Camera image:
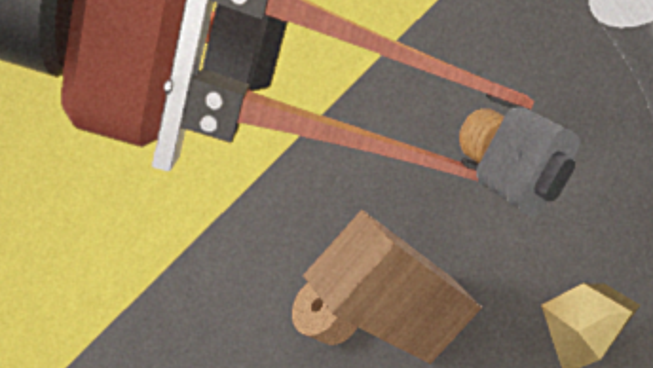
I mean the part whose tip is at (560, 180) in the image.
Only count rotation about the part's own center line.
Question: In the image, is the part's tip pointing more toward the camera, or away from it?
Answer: Toward
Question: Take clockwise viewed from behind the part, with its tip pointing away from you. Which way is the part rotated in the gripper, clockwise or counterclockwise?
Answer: Counterclockwise
